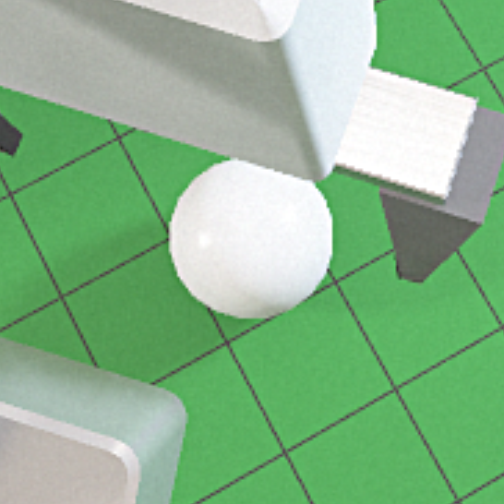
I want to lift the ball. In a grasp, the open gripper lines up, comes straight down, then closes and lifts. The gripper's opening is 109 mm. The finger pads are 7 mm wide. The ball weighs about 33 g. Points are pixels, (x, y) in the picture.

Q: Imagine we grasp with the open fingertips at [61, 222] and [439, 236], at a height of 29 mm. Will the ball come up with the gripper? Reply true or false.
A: true
